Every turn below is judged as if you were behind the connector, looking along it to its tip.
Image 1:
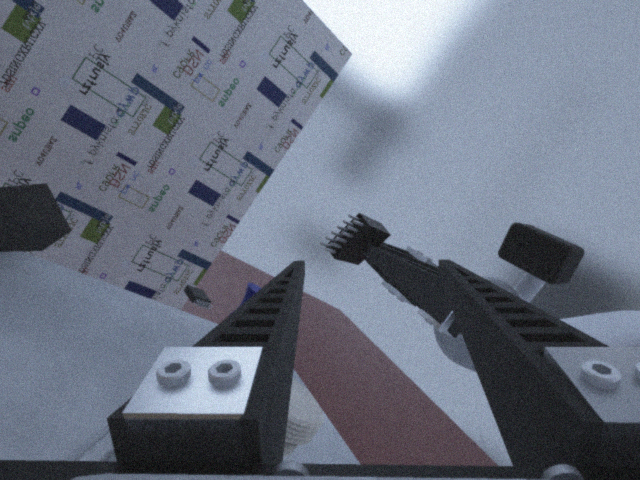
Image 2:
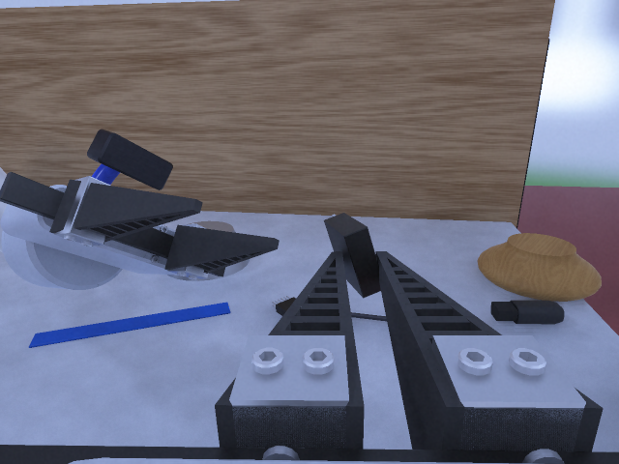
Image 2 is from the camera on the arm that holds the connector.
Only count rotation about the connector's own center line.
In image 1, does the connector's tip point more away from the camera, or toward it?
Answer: toward
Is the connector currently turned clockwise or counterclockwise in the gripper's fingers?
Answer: counterclockwise
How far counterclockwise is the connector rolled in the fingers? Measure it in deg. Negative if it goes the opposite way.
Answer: +17
